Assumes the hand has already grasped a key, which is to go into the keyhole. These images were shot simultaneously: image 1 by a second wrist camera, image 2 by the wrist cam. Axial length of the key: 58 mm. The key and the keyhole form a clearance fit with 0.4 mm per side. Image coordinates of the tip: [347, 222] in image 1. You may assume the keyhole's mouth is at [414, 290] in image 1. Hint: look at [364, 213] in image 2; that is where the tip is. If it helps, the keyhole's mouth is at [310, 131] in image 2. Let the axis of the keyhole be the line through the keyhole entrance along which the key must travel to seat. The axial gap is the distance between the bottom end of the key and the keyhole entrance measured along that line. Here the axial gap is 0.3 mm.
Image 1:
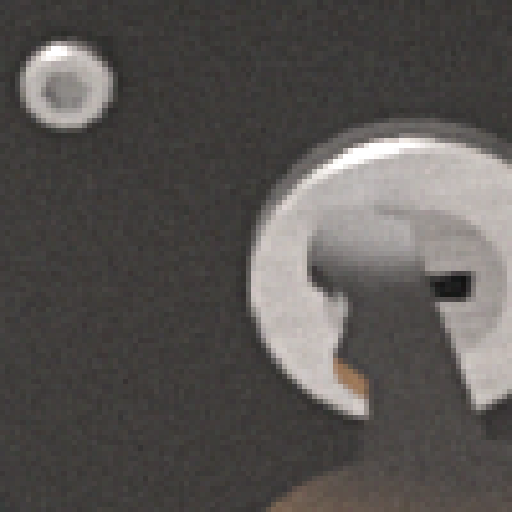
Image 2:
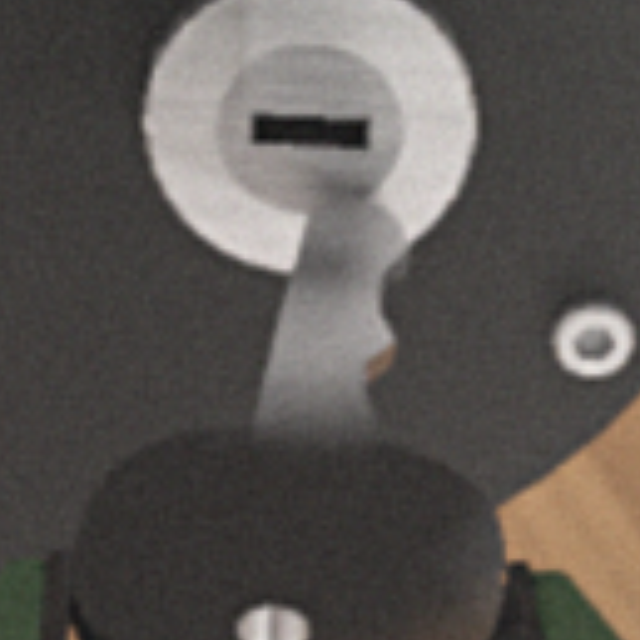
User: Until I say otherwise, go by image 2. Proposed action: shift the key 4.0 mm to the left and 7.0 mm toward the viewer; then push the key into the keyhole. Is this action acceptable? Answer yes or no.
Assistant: No. Swing the key's tail end 7° to the right, pivoting on its tip. Then make that move, and guide it straight in.
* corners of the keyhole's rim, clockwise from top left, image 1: [354, 280], [472, 270], [474, 299], [357, 310]
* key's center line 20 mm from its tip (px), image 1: [391, 360]
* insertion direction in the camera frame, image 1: [-0.07, -0.57, 0.82]
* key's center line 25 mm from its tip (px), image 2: [328, 384]
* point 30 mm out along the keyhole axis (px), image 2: [310, 337]
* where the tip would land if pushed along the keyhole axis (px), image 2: [364, 212]
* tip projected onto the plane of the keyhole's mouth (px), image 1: [347, 220]
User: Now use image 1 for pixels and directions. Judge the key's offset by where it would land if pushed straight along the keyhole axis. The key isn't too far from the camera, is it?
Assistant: No, it isn't.
